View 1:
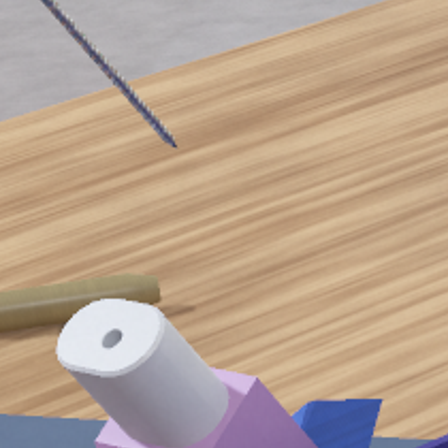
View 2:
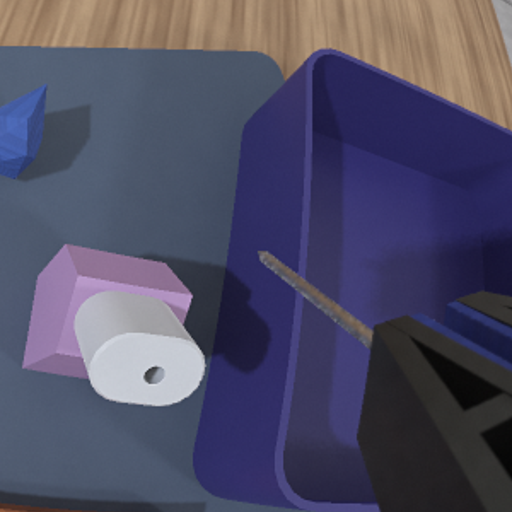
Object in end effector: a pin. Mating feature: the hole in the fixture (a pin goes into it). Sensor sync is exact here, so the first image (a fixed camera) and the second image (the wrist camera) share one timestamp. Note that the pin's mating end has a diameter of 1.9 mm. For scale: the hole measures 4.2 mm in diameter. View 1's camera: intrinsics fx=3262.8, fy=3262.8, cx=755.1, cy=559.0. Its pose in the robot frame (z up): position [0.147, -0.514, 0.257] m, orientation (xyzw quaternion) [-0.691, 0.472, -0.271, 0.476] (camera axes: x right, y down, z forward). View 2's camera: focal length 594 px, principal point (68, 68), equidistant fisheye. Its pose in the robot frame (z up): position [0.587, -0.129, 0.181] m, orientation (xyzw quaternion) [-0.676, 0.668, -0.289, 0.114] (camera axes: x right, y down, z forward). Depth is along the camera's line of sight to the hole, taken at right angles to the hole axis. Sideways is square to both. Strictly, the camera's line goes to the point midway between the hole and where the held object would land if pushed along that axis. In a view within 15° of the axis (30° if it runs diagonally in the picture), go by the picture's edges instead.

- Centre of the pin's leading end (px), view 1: (177, 148)
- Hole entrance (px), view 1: (111, 338)
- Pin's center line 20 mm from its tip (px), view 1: (112, 74)
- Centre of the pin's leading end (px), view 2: (258, 251)
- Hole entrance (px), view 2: (154, 375)
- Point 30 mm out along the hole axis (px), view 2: (203, 466)
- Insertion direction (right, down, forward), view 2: [-0.12, -0.01, 0.99]
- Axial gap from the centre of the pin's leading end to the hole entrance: 0.0149 m
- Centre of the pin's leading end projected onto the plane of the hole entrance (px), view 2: (225, 228)
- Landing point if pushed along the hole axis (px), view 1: (220, 201)
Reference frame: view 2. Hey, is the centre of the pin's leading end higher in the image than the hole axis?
Yes
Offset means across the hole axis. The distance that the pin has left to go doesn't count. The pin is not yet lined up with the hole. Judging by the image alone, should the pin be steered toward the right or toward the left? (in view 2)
Toward the left
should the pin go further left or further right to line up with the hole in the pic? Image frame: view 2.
further left
